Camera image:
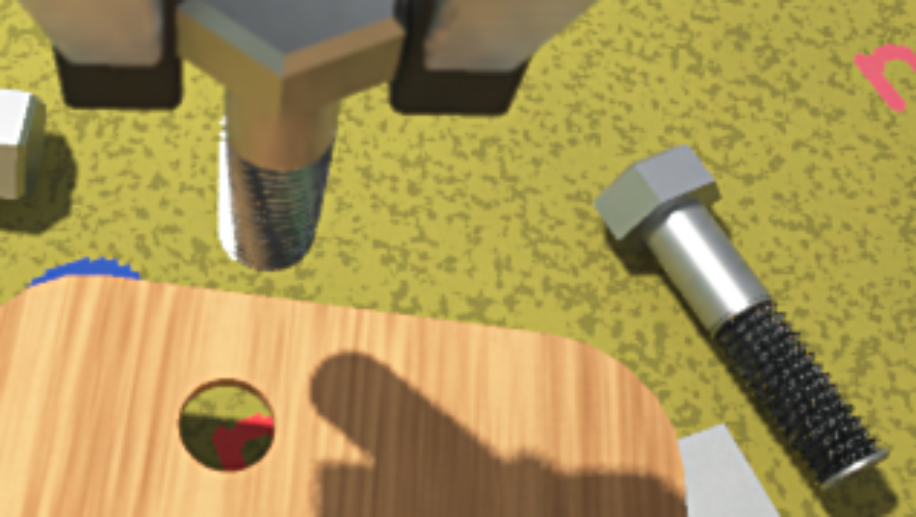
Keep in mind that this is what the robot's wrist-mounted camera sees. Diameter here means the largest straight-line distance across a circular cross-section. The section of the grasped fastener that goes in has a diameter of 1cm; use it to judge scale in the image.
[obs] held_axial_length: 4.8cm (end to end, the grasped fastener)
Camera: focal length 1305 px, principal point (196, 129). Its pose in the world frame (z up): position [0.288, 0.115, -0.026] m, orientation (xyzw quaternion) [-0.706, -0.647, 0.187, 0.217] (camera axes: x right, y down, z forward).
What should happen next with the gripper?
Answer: Swing the grasped fastener's back end 6.4 degrees away from the camera, pivoting on its leading end. Move the grasped fastener 2.0 mm left and 11.4 mm toward the camera. Then slide it straight in.

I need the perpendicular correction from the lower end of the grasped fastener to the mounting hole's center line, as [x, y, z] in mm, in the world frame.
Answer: [10.7, -4.4, 0.0]

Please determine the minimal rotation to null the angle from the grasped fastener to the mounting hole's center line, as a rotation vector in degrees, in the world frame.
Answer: [-2, -6, 0]

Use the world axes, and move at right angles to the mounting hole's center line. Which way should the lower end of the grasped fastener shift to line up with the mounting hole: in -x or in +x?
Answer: +x

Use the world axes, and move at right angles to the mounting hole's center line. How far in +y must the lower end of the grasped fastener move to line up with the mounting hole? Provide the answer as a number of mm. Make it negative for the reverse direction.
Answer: -4.4
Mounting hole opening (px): (227, 424)
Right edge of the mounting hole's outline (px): (275, 430)
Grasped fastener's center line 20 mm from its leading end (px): (277, 141)
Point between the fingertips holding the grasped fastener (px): (285, 72)
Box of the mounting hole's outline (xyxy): [178, 378, 276, 472]
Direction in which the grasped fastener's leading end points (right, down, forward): [0.01, 0.45, 0.89]
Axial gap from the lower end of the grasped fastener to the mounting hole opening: 25.7 mm
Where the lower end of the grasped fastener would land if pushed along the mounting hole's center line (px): (254, 334)
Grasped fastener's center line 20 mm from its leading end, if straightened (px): (282, 119)
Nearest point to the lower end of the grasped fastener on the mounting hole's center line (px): (236, 329)
